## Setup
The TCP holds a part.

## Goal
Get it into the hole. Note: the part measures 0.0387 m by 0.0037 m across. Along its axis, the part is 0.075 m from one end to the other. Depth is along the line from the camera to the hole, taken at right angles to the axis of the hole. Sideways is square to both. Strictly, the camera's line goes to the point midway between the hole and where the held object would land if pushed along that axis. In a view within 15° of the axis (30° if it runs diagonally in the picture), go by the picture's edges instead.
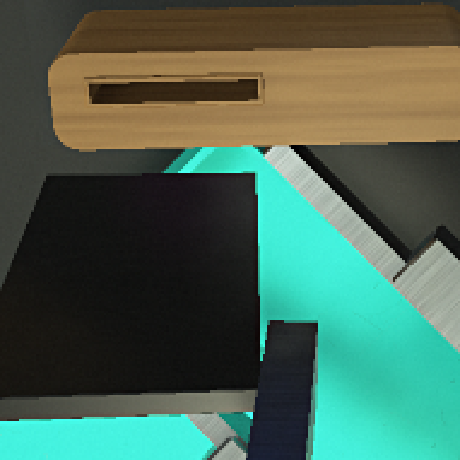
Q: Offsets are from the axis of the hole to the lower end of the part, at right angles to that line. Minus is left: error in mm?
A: 2.0 mm

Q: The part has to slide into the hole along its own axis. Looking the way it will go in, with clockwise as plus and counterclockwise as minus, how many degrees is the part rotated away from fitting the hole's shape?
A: +2°

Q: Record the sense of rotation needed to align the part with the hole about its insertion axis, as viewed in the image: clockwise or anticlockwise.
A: anticlockwise

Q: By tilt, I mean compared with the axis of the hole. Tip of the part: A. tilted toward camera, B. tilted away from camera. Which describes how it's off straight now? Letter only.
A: B

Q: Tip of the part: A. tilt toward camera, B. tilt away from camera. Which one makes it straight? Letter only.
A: A

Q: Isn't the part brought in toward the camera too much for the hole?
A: Yes

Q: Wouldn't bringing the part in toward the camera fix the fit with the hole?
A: No

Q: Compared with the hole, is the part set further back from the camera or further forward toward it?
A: Further forward

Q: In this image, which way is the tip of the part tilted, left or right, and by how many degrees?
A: Left, 3 degrees

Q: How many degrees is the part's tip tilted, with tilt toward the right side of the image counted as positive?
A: -3°
